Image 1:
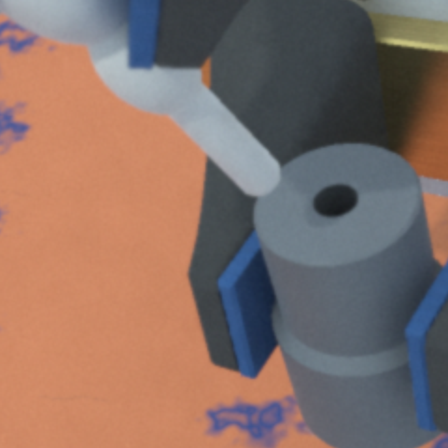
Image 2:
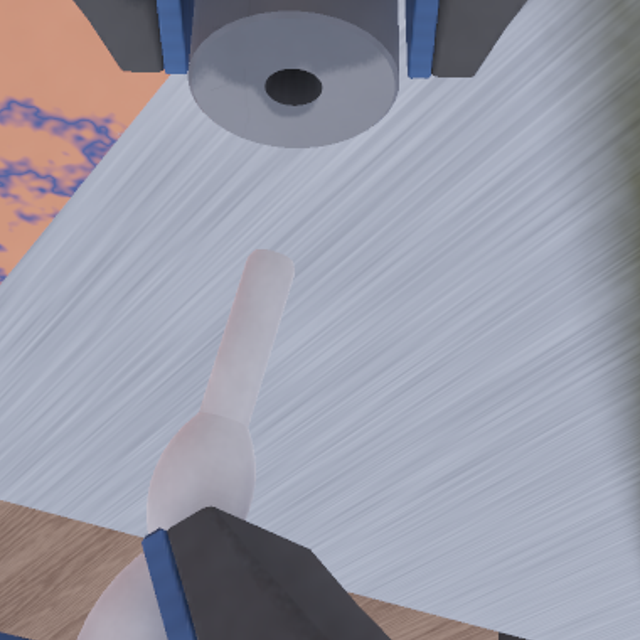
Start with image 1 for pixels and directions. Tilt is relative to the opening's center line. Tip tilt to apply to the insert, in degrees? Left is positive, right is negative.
+20.0°
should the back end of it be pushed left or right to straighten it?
right
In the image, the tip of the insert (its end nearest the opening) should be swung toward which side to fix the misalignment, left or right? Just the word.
left
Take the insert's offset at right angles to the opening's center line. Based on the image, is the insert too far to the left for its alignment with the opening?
Yes
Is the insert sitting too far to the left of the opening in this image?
Yes
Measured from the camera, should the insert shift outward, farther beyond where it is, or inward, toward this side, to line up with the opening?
Outward
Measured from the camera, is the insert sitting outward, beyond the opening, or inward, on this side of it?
Inward
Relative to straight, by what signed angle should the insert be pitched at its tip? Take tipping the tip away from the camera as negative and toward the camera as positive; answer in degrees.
+2.4°
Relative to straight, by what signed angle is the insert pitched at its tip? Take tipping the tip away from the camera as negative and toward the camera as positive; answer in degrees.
-2.4°
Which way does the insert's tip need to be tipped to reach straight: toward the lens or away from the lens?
Toward the lens, by 2.4°.
